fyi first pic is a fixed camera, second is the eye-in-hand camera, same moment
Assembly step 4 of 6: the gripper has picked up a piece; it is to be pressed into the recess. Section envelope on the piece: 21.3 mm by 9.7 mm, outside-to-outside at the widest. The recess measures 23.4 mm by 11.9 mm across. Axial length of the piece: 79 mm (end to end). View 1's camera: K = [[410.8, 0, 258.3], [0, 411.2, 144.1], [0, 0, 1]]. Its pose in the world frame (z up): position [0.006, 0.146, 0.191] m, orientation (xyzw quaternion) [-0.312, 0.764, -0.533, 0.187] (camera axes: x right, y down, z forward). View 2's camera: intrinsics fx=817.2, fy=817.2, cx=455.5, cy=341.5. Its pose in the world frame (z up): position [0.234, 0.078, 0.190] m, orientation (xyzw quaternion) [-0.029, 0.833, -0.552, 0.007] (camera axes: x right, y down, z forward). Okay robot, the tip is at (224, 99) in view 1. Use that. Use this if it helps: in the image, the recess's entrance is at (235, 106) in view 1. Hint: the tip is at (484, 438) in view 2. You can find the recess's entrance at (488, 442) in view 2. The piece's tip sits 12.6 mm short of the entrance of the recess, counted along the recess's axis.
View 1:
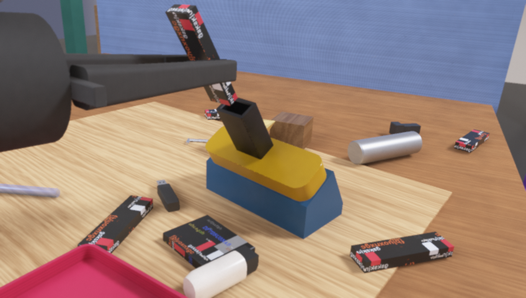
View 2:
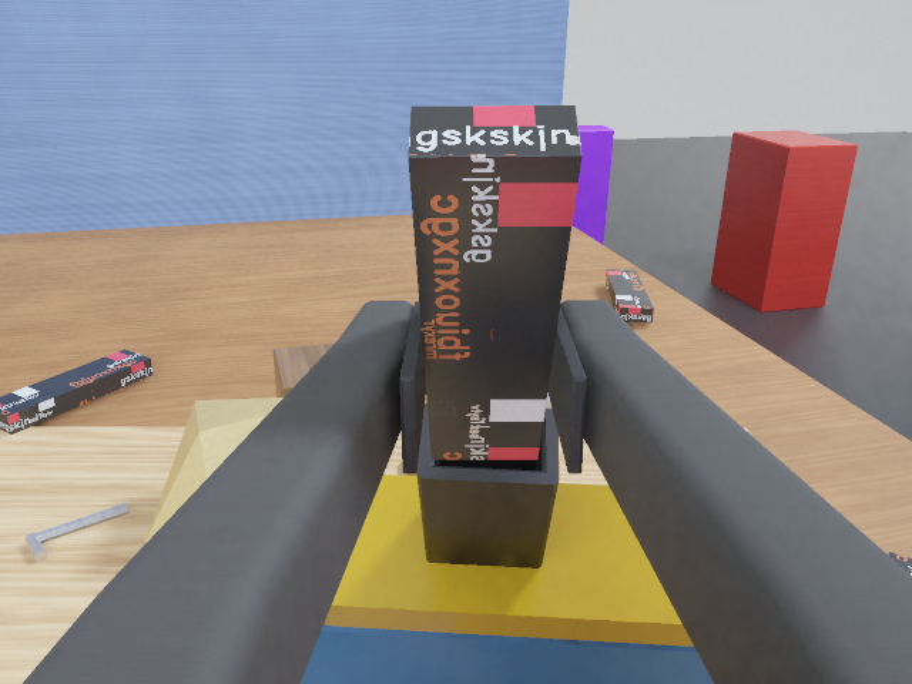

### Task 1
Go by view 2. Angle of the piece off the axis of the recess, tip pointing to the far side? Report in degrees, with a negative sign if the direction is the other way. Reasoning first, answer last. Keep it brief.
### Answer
If it were straight, the piece would be seen about 29° from end-on
It's seen about 29° from end-on
Its rear end leans 29 - 29 = 0°
Answer: 0
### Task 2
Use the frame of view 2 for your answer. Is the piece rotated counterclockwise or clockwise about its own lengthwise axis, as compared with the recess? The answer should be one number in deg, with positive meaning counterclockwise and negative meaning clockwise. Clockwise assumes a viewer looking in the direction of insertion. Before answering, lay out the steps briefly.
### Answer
Across its tip, its midline runs from (431, 439) to (536, 438)
Matched to the recess, that would run from (432, 436) to (536, 441)
So it's rolled about 3° counterclockwise
Answer: +3
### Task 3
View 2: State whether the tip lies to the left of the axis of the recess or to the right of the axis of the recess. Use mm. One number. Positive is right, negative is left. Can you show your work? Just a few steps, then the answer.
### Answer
Tip at (484, 438), recess at (488, 442)
Gap along the axis ≈ 12.6 mm
Pushed straight in, it lands at (483, 467)
Its miss has a component of 4.9 px left
Scale that way ≈ 4.58 px/mm
Offset = 4.9 / 4.58 = 1.1 mm
Answer: -1.1
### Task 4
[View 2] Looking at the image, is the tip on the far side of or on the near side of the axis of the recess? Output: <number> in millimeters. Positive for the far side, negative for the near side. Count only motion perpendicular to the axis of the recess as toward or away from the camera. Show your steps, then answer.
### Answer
View 2: tip at (484, 438), recess at (488, 442)
View 1: tip at (224, 99), recess at (235, 106)
Let g be the gap along the axis, d the offset away from view 2's camera, and s the offset to the right in view 2
s ≈ -1.1 mm
In view 2 it looks 0.6 mm out along the axis: 0.49 g + 0.87 d + 0.01 s = 0.6
In view 1 it looks 8.7 mm out along the axis: 0.81 g + 0.32 d - 0.49 s = 8.7
Solving: g = 12.6 mm, d = -6.4 mm
Answer: -6.4
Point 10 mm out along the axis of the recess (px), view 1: (231, 97)
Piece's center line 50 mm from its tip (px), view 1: (198, 45)
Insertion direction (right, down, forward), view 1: [0.31, 0.68, 0.67]
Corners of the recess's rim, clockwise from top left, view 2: (437, 416), (542, 421), (542, 469), (434, 463)
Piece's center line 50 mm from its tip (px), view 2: (489, 279)
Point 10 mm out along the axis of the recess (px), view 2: (489, 419)
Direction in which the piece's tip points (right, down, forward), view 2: [0.01, 0.59, 0.81]
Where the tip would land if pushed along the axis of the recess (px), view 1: (229, 111)
